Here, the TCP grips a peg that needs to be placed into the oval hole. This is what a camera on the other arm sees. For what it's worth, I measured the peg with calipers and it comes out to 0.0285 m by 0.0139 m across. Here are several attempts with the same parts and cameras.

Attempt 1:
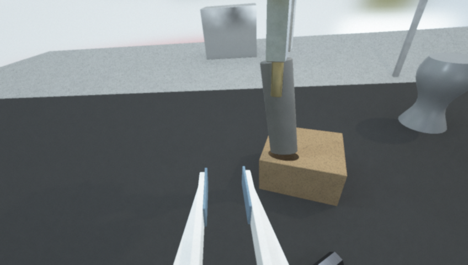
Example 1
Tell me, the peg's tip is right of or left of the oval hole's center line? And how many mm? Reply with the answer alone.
0 mm
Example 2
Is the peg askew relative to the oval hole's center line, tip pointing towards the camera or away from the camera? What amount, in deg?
Towards, 6 deg
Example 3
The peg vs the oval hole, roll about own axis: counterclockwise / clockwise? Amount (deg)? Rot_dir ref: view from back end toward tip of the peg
Counterclockwise, 4 deg
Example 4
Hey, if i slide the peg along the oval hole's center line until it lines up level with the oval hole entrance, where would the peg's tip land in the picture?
[283, 153]

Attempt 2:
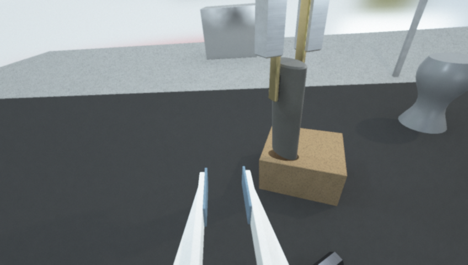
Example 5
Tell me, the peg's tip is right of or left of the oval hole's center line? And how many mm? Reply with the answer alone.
Right, 1 mm
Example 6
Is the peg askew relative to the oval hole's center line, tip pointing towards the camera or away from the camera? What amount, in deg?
Away, 8 deg
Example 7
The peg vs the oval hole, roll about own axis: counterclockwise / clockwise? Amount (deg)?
Clockwise, 27 deg
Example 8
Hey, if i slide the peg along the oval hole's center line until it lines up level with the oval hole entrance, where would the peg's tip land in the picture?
[283, 160]

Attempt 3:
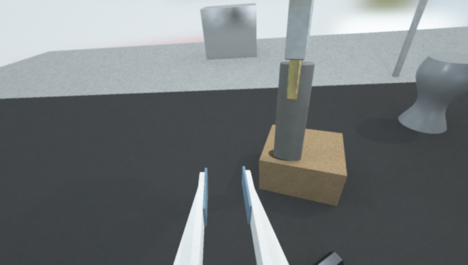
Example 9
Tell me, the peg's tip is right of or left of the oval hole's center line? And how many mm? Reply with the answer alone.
Right, 4 mm
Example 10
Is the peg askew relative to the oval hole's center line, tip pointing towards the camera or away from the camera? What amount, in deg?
Towards, 8 deg
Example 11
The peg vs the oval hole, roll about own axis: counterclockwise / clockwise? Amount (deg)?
0 deg
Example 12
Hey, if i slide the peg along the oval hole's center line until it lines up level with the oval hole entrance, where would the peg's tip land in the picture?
[286, 158]

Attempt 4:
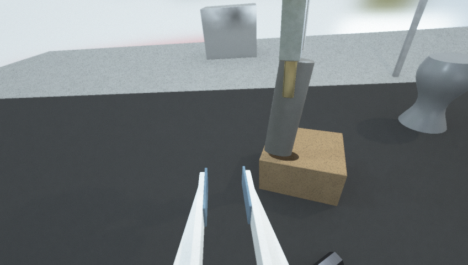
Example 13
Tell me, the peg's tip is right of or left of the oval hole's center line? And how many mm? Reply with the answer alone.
Left, 6 mm
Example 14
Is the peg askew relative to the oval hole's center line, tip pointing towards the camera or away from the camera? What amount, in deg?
Towards, 6 deg
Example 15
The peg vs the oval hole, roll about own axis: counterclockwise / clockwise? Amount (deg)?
Counterclockwise, 7 deg
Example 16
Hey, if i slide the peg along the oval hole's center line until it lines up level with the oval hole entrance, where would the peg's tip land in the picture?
[277, 155]

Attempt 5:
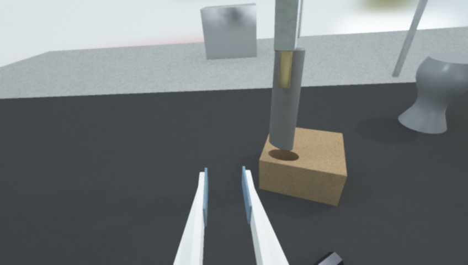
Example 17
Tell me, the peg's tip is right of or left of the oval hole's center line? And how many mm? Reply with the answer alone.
Left, 4 mm
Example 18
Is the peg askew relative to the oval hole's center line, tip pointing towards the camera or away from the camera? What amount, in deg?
Towards, 8 deg
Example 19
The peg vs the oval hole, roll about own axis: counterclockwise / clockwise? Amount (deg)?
Clockwise, 27 deg
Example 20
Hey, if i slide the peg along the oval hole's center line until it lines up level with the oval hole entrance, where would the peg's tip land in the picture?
[279, 154]

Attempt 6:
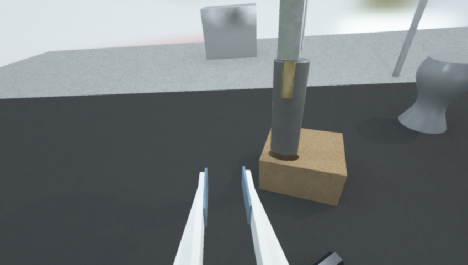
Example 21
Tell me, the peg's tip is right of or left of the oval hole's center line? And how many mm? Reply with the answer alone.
0 mm
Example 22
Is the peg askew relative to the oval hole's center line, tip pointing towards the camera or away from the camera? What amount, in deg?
0 deg
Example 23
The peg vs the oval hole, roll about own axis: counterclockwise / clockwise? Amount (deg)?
0 deg
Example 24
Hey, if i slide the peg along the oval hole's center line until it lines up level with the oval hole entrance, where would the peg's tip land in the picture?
[283, 154]
